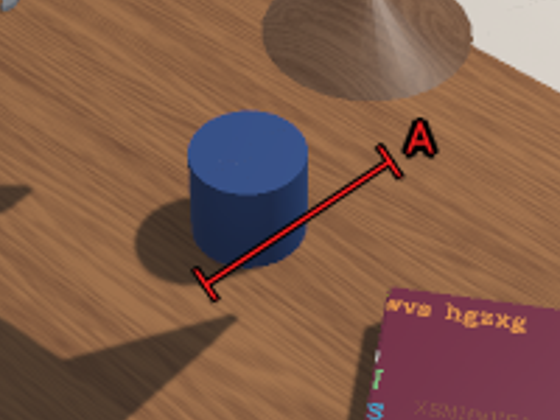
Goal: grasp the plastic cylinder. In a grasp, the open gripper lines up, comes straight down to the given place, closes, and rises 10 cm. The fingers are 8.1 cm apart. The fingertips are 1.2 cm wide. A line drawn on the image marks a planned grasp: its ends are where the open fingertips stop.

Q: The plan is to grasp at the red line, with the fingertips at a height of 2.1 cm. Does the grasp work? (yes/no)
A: no
